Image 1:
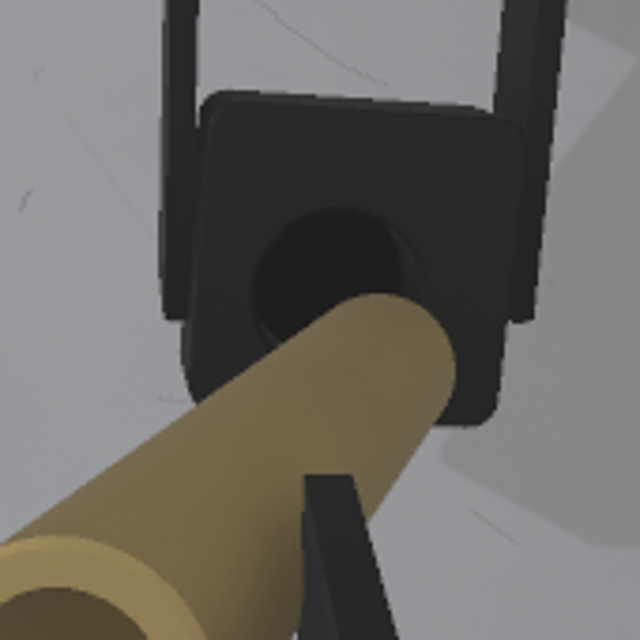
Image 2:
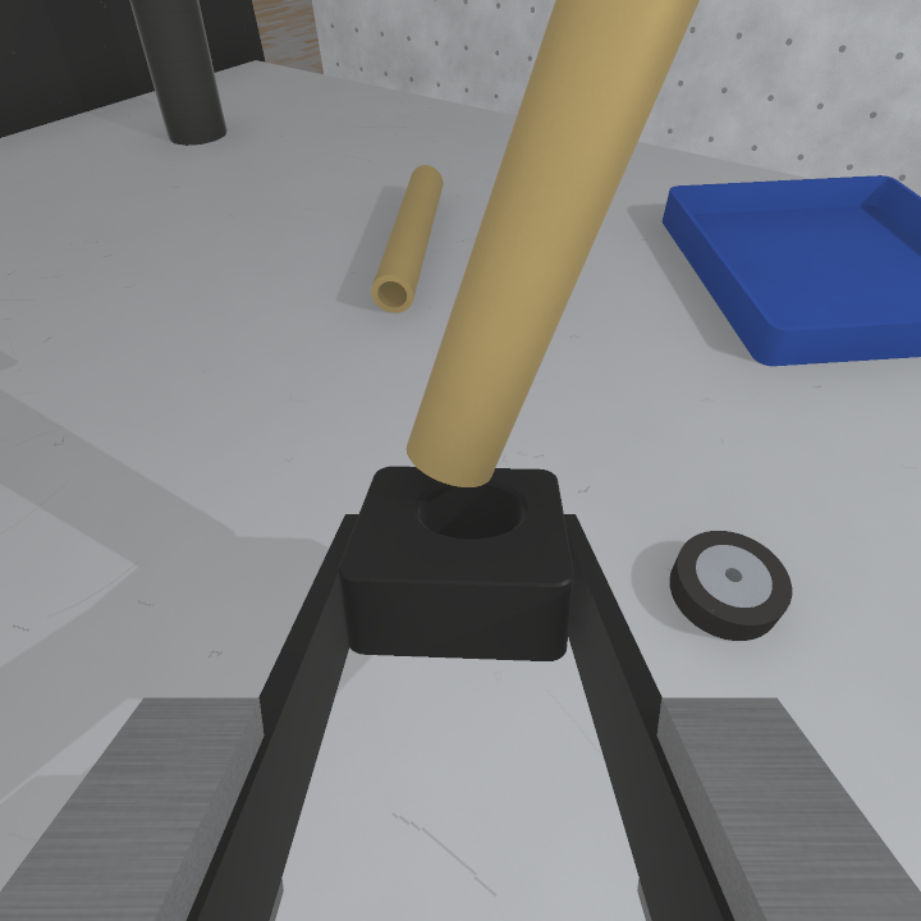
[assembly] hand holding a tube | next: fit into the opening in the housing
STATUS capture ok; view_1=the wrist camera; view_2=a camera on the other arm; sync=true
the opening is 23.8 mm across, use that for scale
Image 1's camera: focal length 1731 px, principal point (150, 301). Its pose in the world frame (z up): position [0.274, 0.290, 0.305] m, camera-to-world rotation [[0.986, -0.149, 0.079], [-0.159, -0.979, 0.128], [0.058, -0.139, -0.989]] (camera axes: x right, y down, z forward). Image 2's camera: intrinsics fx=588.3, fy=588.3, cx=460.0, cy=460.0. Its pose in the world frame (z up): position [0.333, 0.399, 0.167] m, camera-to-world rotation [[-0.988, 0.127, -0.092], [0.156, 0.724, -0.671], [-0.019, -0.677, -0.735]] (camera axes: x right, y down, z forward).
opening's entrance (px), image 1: (339, 295)
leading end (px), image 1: (379, 368)
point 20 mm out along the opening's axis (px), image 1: (363, 326)
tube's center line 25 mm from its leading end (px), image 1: (348, 400)
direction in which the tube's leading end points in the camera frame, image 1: [0.28, -0.12, 0.95]
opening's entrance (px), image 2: (471, 505)
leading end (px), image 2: (449, 459)
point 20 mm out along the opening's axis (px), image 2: (470, 424)
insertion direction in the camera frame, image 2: [0.01, 0.89, 0.46]
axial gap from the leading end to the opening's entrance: 7.3 mm
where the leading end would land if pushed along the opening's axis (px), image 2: (450, 486)
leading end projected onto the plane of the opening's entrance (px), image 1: (370, 356)

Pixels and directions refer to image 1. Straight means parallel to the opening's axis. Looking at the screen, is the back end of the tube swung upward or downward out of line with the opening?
upward

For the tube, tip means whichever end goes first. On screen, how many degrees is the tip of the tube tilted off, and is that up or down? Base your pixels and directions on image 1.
4°, down

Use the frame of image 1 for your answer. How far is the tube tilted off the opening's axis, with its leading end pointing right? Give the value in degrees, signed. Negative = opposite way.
19

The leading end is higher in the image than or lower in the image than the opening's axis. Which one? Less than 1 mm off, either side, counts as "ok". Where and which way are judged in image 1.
lower

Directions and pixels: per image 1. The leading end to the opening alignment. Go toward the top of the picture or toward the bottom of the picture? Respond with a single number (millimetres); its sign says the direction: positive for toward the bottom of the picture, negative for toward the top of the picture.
-8.9

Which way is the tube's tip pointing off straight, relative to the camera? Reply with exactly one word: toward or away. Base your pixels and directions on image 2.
away

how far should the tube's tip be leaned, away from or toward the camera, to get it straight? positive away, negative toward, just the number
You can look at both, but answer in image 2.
-4°
